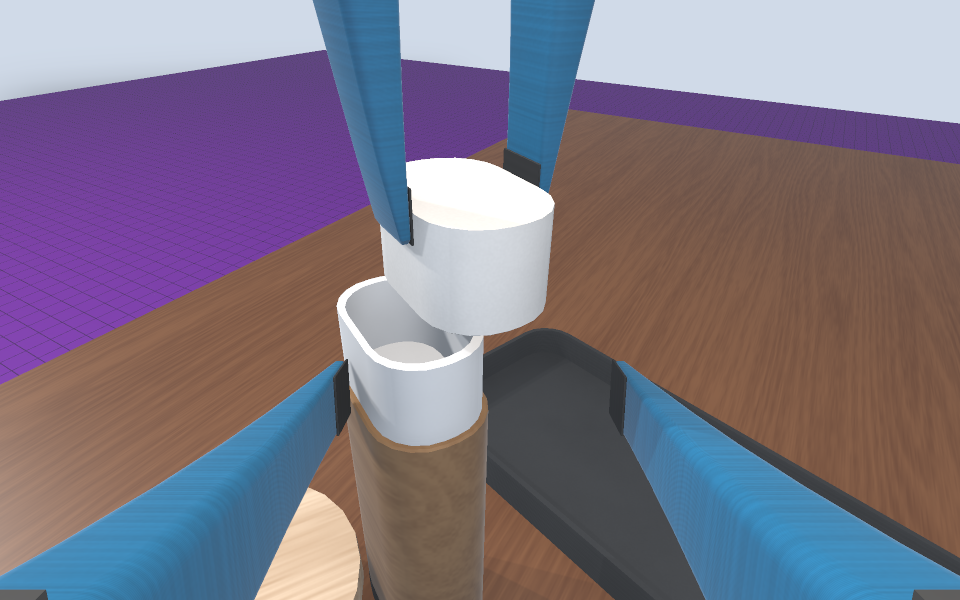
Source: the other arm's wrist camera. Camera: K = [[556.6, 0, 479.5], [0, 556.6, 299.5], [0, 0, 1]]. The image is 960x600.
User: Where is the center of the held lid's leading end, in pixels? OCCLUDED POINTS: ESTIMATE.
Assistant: [461, 284]
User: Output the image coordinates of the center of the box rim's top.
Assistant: [407, 316]
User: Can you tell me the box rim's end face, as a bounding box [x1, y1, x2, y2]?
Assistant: [337, 274, 483, 370]
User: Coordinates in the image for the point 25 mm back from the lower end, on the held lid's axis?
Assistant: [461, 200]
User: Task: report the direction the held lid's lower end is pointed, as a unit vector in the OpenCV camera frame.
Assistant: [-0.02, 0.85, 0.52]
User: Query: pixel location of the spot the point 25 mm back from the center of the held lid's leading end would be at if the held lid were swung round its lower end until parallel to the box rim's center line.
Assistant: [461, 200]
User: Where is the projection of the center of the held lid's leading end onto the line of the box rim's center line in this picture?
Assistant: [406, 299]
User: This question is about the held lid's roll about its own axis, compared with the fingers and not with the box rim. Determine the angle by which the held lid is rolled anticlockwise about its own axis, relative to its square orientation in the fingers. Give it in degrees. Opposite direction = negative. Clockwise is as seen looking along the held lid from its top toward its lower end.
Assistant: 0
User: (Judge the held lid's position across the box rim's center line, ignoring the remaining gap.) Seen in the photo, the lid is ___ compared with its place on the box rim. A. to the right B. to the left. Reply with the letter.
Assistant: A
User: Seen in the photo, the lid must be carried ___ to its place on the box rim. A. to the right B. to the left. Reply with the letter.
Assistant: B
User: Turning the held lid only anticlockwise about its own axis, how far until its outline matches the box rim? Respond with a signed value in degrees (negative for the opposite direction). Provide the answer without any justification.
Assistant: -1
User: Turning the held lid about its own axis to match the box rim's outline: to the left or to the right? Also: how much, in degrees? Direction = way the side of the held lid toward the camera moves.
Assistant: Left, 1°
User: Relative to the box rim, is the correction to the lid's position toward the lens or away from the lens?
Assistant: Toward the lens
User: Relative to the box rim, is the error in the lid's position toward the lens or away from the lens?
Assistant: Away from the lens
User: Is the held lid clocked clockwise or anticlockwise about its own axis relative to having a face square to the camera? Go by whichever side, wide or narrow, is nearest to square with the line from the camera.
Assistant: Anticlockwise
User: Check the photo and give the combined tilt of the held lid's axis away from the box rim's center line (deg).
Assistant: 0°
